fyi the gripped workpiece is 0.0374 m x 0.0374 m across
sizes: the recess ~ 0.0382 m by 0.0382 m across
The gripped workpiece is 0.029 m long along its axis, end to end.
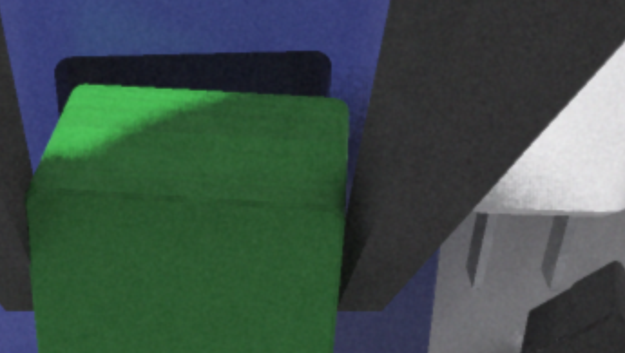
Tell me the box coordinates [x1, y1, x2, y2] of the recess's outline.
[52, 49, 332, 286]
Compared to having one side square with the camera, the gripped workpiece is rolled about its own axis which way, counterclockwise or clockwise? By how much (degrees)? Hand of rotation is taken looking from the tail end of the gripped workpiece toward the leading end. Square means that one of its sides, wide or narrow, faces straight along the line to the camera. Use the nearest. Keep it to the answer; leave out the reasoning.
counterclockwise, 10.1°
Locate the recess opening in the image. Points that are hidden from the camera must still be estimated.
(195, 176)
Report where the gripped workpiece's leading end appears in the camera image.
(207, 210)
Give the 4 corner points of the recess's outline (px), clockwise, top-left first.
(52, 57), (332, 49), (321, 281), (76, 286)
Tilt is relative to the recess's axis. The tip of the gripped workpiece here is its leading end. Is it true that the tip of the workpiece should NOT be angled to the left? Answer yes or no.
no
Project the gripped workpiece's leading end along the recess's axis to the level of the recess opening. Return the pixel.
(207, 186)
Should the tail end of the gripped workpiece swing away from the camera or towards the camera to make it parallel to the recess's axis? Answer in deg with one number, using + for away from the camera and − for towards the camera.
0.2
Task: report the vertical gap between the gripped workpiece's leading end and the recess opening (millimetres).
6.8 mm
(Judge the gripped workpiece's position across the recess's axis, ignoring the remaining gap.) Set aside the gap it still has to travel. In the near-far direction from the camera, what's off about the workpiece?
It's too far from the camera.
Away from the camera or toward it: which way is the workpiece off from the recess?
away
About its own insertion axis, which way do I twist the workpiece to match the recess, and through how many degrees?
Counterclockwise, through 1.5 degrees.
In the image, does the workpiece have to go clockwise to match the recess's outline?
No.
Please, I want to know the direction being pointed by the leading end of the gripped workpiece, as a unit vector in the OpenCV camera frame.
[0.12, -0.60, 0.79]
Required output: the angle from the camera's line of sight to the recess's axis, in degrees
29.5°
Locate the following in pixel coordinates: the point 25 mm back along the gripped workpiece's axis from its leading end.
(185, 313)
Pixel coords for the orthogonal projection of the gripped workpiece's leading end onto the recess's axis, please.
(196, 200)
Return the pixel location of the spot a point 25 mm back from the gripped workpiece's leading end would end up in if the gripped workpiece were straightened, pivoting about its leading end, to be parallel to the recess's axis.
(209, 314)
